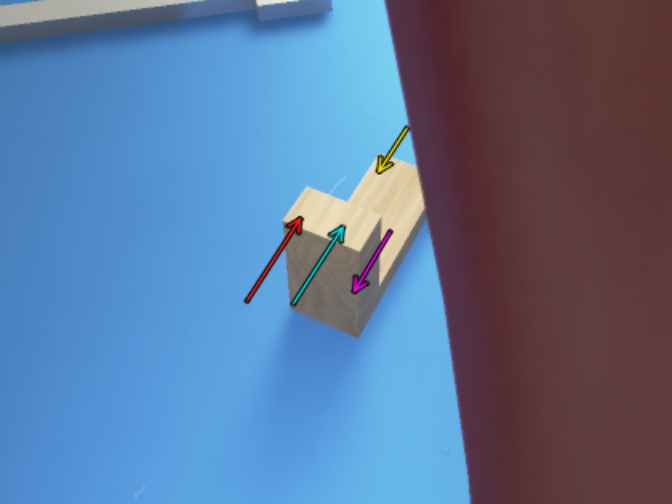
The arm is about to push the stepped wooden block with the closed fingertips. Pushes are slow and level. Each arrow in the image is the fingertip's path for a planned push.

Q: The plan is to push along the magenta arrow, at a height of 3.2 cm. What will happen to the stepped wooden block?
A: It slides, and turns clockwise by about 20° (seen from above).
